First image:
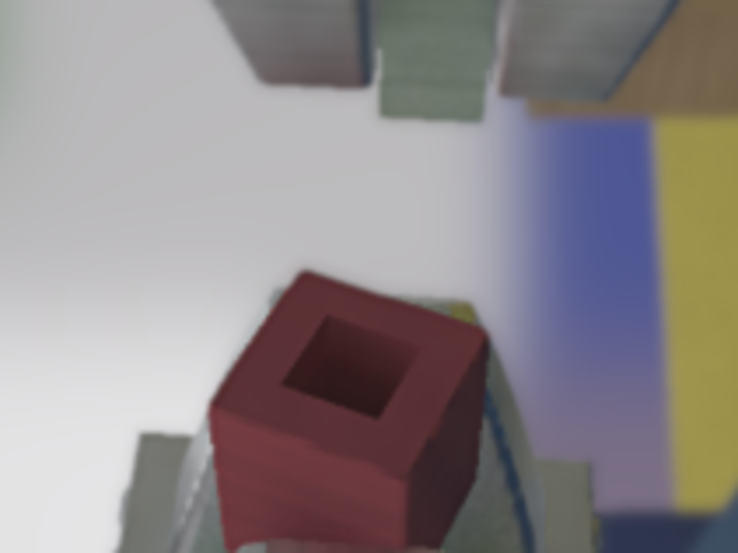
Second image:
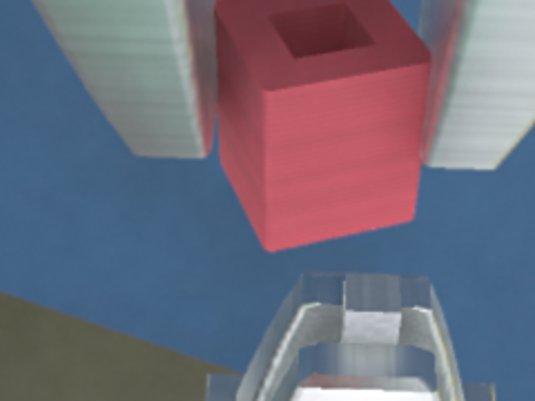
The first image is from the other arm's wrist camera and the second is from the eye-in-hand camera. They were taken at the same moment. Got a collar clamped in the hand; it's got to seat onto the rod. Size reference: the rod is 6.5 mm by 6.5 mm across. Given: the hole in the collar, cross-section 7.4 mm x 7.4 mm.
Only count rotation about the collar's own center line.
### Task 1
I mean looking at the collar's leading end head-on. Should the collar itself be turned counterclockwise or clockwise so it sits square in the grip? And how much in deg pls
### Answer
Counterclockwise, 21.6°

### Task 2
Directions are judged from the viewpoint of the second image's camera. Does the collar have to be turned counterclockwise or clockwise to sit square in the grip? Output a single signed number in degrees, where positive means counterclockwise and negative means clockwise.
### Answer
-21.6
